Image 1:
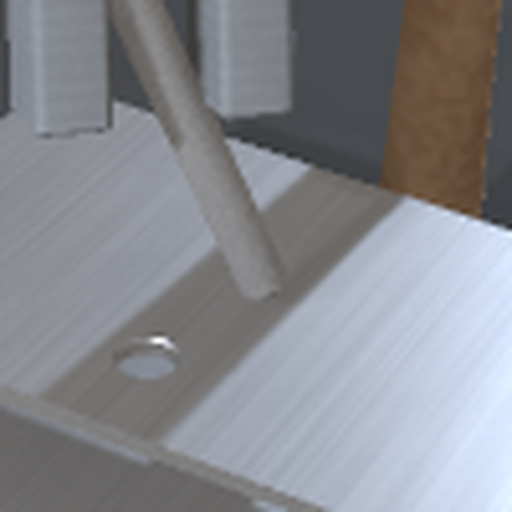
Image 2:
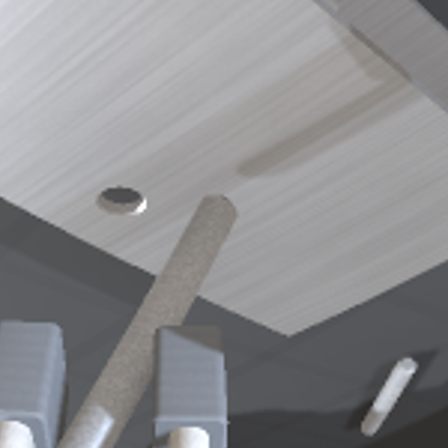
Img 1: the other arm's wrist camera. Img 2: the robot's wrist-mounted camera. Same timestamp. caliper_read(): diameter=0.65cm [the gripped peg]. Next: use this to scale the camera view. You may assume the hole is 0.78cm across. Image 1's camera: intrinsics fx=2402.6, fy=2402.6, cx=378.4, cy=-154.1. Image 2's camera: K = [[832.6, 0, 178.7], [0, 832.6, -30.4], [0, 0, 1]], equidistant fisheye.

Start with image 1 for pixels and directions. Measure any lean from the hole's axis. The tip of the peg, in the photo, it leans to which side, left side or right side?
right
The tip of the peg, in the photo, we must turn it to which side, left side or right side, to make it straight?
left
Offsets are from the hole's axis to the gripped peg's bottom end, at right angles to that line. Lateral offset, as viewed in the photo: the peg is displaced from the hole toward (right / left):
Right
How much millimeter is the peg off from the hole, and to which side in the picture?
14.5 mm to the right
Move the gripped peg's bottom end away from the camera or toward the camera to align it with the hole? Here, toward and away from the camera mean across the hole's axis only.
toward
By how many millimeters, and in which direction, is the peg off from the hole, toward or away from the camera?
10.4 mm away from the camera
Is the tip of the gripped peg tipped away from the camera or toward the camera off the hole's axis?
away
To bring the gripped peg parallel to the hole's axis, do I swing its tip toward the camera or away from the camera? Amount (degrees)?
toward, 6 deg
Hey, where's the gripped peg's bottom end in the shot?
x=266, y=288
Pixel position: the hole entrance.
x=147, y=357
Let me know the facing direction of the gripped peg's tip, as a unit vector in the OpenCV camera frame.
[0.32, 0.82, 0.47]
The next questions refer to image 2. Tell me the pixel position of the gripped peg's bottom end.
x=221, y=203
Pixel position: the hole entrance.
x=121, y=202
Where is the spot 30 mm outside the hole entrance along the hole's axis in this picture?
x=112, y=359
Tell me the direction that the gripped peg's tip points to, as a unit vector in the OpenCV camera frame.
[0.41, -0.54, 0.74]
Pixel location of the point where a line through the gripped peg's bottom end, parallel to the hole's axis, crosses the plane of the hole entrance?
x=220, y=183
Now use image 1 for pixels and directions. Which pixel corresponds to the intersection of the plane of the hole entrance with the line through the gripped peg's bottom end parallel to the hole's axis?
x=264, y=315
